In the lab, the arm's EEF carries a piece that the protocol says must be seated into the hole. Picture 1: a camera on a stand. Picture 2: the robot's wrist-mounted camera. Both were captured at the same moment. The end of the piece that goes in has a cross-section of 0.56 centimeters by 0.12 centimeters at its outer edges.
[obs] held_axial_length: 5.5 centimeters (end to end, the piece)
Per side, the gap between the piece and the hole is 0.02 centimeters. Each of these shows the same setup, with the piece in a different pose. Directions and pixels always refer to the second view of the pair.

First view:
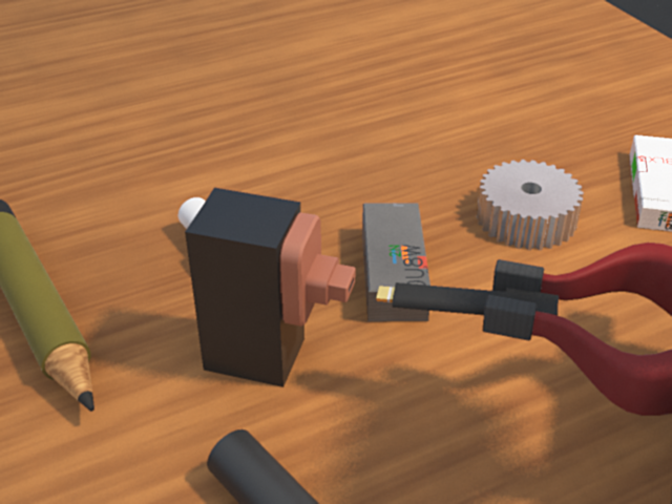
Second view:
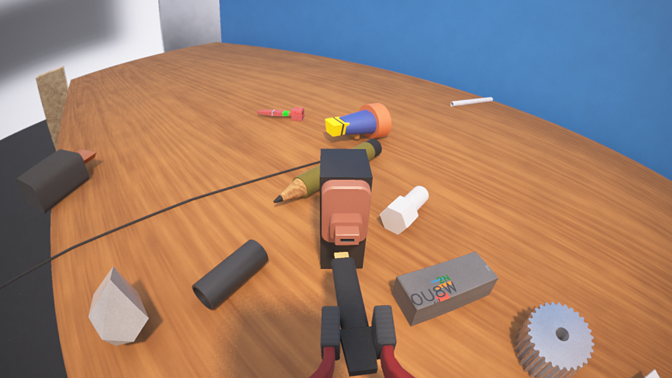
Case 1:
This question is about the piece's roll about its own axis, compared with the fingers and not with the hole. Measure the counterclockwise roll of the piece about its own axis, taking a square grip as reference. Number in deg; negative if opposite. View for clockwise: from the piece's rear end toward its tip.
0
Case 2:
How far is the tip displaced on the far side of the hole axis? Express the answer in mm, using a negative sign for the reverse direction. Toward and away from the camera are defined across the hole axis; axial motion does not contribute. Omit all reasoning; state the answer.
-2
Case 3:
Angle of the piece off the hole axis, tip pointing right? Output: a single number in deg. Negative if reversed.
-5
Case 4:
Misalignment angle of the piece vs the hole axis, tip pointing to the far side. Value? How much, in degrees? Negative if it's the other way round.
3
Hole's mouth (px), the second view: [347, 240]
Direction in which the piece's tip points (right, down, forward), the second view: [-0.11, -0.50, 0.86]

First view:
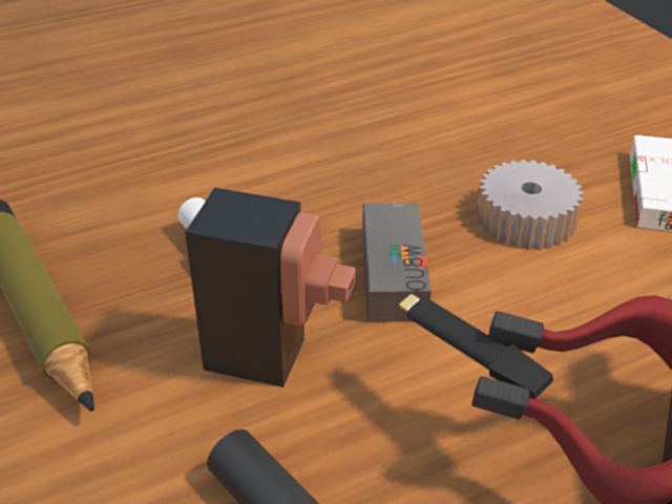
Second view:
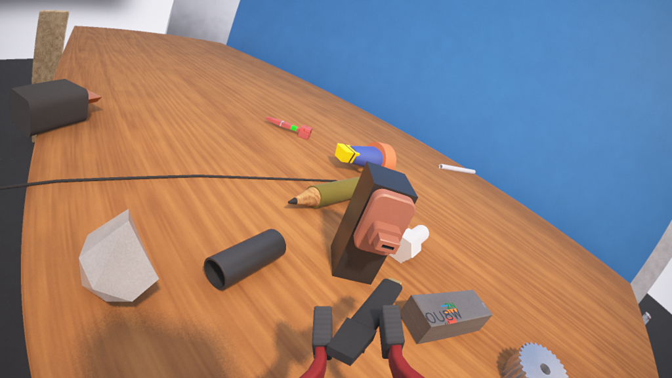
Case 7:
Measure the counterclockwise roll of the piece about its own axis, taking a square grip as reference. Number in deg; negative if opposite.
-14
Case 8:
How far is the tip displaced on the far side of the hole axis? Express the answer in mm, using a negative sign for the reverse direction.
5
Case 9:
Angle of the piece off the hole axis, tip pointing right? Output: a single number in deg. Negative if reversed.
22
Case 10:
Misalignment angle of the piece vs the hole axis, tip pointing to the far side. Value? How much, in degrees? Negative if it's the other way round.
25
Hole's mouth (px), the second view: [387, 247]
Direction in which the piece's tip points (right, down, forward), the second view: [0.45, -0.15, 0.88]

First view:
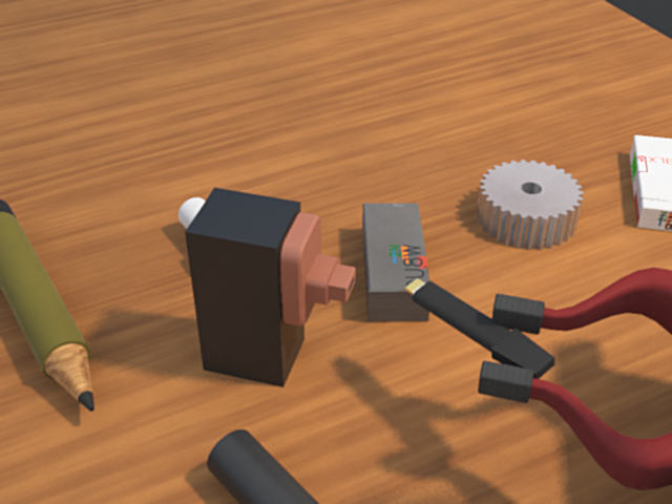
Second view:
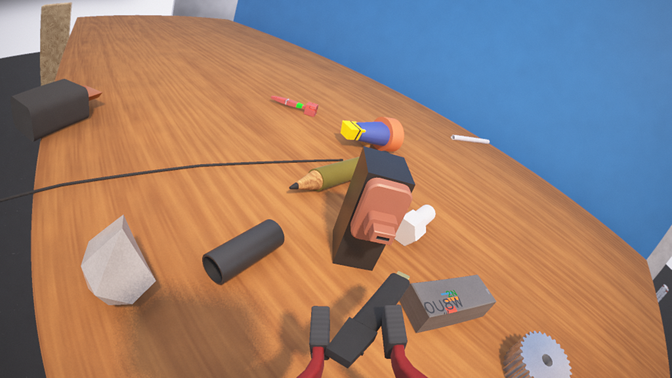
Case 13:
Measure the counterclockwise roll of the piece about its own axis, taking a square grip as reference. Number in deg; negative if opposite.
-14
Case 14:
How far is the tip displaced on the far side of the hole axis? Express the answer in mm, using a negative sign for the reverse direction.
7
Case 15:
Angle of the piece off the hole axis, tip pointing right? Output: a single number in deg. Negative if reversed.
26
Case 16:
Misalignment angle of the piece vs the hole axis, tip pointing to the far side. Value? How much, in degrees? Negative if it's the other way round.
24
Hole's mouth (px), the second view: [382, 238]
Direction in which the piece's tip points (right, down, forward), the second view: [0.52, -0.23, 0.82]

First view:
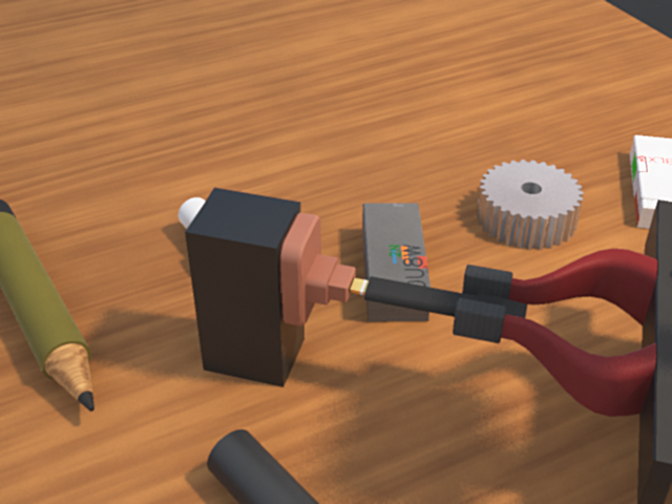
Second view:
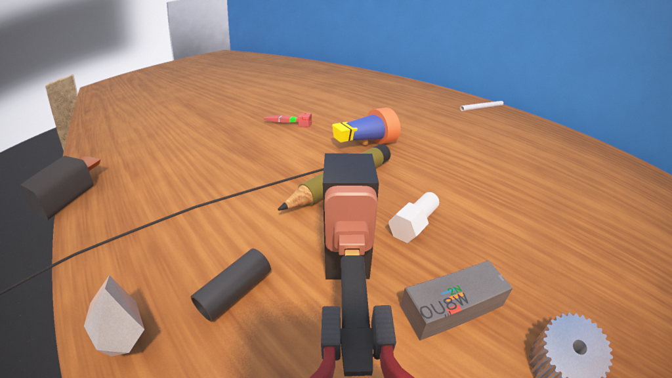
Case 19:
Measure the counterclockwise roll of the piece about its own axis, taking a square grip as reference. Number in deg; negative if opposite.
0
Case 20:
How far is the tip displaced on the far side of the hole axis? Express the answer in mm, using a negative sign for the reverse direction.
0
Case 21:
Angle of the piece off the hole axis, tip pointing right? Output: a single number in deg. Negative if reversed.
0
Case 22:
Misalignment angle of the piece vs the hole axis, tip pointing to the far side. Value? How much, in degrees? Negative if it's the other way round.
0
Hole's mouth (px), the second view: [351, 250]
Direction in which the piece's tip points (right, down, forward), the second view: [0.00, -0.53, 0.85]
